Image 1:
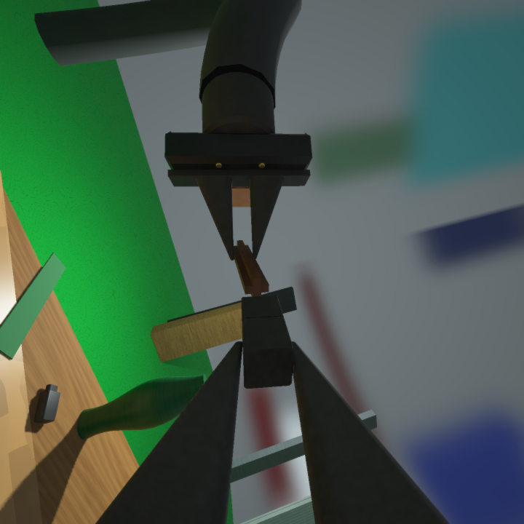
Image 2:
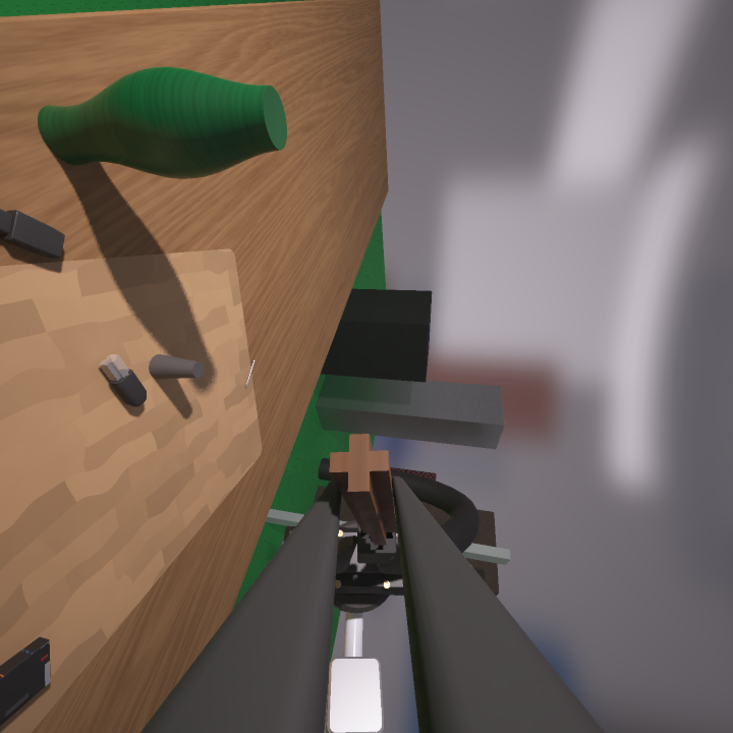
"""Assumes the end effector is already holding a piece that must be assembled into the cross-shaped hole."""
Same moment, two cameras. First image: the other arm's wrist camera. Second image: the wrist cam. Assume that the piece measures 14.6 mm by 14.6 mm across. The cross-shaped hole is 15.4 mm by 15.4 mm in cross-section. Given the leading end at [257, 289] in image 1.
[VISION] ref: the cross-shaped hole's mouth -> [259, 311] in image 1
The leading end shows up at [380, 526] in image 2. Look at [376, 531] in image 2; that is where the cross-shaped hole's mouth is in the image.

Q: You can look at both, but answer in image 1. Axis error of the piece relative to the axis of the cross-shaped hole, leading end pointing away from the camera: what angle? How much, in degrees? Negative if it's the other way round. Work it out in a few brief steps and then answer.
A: Leading end at [257, 289]
50 mm back along its center line: [244, 259]
If it were straight, that would be at [252, 259]
The difference has a component of 1.3 px nearer to the camera
At about 1.19 px/mm, that's 1.3 / 1.19 = 1.1 mm
Its back end leans asin(1.1 / 50) = 1° that way, so its leading end points further from the camera
Answer: 1
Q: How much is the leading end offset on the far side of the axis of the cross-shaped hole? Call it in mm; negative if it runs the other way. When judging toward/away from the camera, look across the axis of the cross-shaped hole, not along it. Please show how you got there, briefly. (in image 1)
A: Leading end at [257, 289], cross-shaped hole at [259, 311]
Gap along the axis ≈ 21.2 mm
Pushed straight in, it lands at [260, 308]
Its miss has a component of 2.5 px nearer to the camera
Scale that way ≈ 1.64 px/mm
Offset = 2.5 / 1.64 = 1.5 mm
Answer: -1.5
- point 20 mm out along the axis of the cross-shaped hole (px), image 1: [256, 292]
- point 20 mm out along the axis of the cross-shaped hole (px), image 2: [378, 522]
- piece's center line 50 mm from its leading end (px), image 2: [369, 493]
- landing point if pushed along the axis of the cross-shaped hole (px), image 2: [377, 535]
